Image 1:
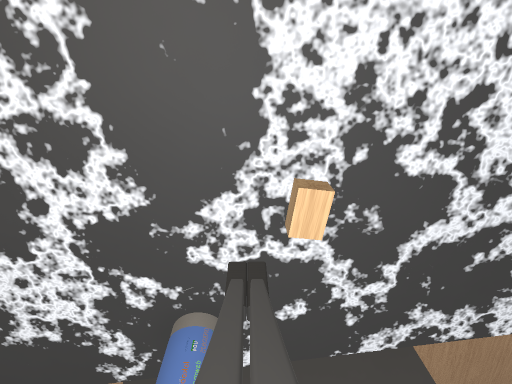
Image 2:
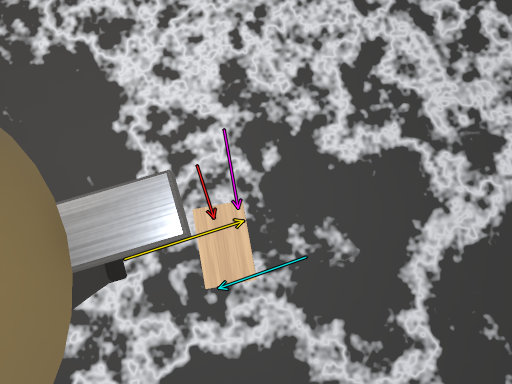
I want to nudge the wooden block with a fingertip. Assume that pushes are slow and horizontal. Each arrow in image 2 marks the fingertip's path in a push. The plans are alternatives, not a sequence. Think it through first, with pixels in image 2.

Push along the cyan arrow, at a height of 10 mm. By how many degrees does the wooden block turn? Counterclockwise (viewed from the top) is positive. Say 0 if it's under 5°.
Center of mass: (225, 244)
Path: (306, 257) to (218, 288)
Looking along the push, its line passes 20 mm left of the center of mass.
Pushing on the left turns it clockwise.
Answer: -50

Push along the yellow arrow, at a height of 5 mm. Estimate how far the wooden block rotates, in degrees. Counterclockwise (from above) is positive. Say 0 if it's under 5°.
Center of mass: (225, 244)
Path: (124, 259) to (243, 221)
Looking along the push, its line passes 9 mm left of the center of mass.
Pushing on the left turns it clockwise.
Answer: -58
